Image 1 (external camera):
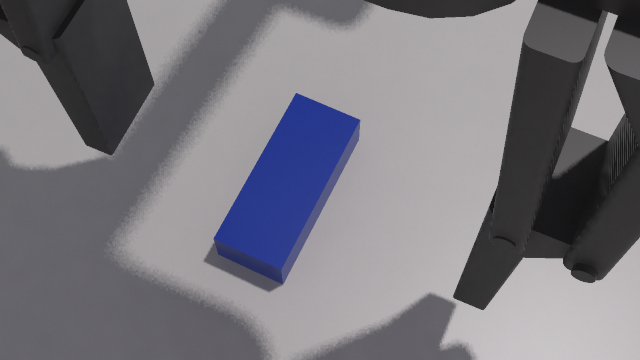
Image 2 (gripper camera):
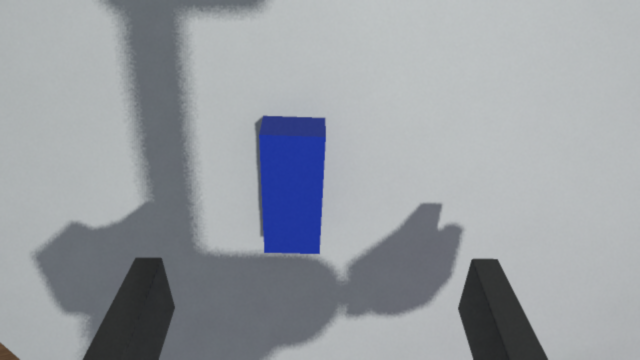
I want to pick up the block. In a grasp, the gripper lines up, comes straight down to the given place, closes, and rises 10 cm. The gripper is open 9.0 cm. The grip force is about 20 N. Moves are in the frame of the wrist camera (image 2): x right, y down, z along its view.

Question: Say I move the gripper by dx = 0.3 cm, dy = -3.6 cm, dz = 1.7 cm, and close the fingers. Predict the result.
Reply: It's held firmly, and lifts cleanly.

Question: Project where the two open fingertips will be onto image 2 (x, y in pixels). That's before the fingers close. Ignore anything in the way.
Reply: [195, 167] and [458, 168]

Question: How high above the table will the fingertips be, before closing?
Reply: 0.4 cm
